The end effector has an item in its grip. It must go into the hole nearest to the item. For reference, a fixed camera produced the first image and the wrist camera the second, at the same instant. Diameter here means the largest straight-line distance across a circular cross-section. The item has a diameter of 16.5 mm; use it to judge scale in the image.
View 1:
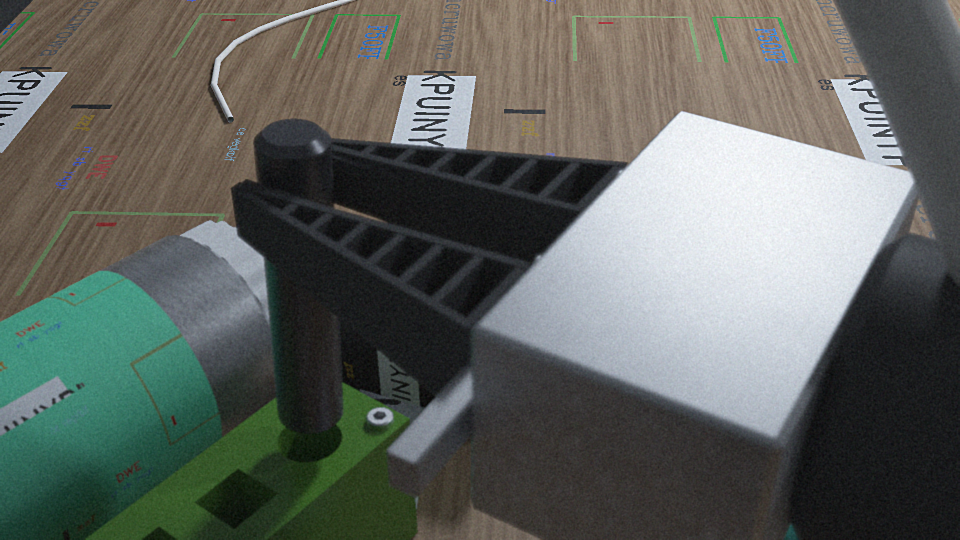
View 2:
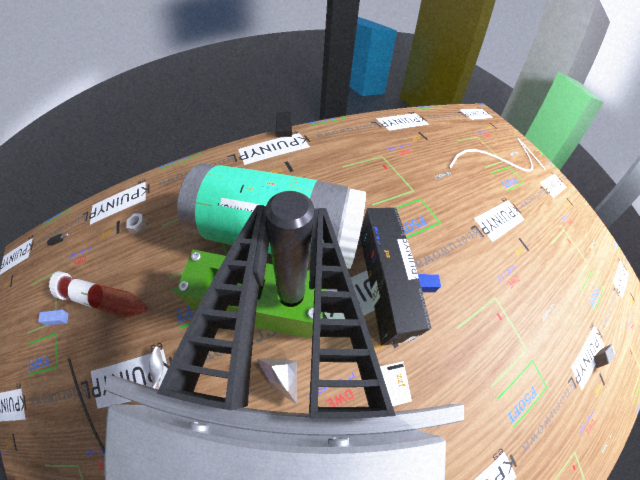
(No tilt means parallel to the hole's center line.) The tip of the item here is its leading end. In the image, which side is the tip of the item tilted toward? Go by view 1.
Left
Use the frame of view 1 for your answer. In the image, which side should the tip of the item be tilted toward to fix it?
Right
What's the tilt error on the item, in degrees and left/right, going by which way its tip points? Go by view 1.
3° left
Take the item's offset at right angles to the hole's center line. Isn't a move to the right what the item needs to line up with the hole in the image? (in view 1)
No
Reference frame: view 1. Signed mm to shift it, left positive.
1.1 mm
